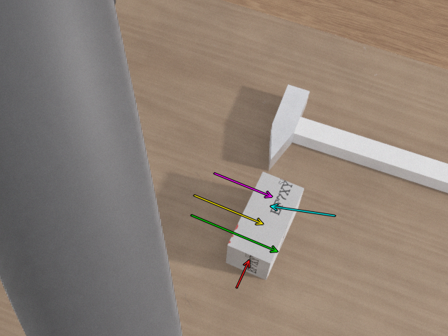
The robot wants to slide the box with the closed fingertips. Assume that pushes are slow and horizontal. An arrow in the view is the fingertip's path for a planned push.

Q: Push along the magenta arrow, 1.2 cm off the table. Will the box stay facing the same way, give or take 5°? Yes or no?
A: No
